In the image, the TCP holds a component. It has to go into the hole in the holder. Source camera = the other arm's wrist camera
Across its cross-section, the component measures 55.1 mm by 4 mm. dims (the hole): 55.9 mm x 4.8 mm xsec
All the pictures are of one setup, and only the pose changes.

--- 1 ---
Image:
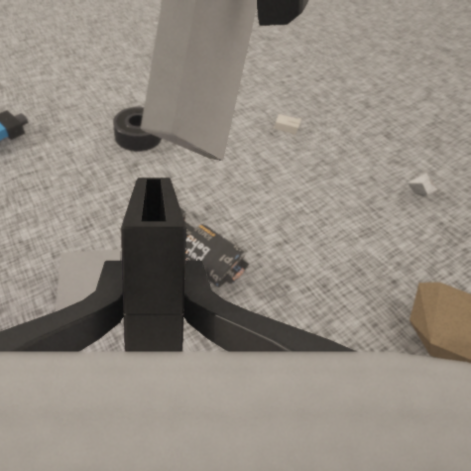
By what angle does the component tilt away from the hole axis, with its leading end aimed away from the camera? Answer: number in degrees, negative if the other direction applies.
-6

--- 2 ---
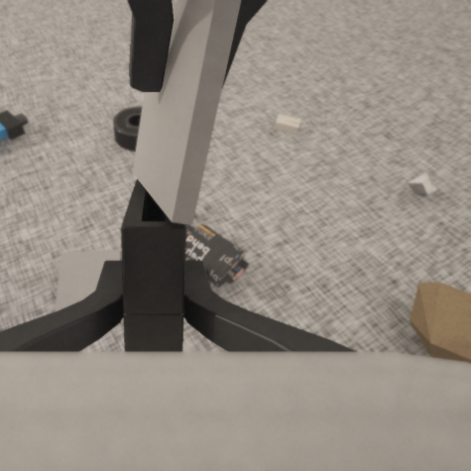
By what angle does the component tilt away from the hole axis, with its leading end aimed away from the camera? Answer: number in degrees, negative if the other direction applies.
0

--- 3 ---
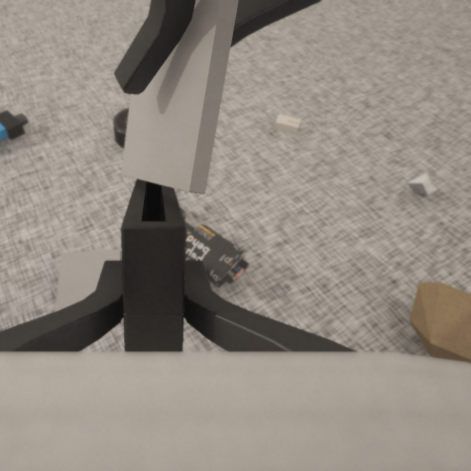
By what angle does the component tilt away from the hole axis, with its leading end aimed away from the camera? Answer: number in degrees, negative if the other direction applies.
-7

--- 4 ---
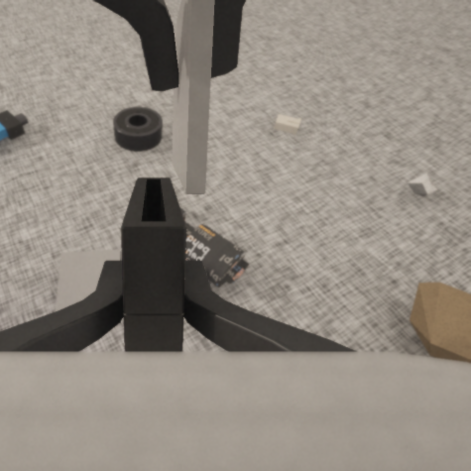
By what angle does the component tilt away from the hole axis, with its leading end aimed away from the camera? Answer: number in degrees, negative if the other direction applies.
0

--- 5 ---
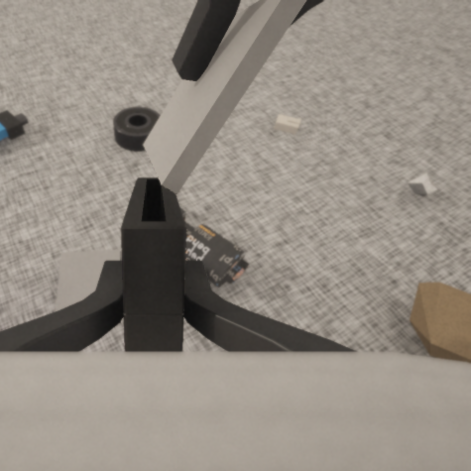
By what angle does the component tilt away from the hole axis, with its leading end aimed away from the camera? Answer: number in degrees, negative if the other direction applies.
+2

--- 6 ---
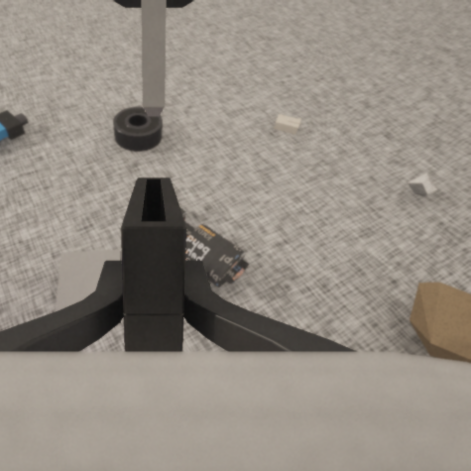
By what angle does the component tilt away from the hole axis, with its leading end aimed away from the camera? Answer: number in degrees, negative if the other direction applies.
0

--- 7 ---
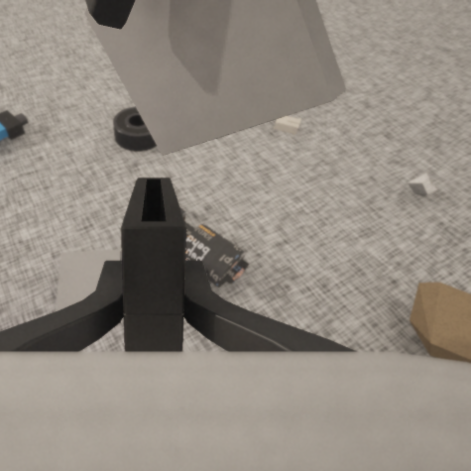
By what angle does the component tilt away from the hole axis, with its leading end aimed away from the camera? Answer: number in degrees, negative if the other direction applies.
+6

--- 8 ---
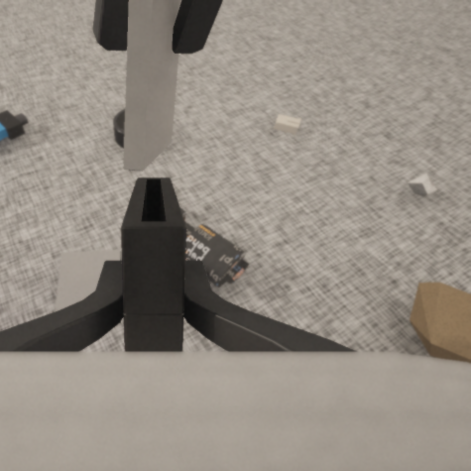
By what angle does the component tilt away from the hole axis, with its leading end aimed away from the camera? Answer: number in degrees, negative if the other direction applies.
+4
